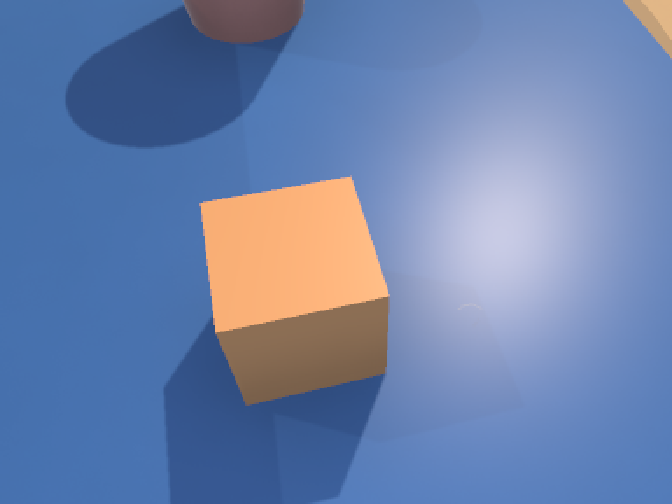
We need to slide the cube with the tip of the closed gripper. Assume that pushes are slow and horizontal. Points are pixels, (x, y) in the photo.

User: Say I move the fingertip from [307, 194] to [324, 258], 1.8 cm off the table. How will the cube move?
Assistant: It slides, and turns clockwise by about 20° (seen from above).
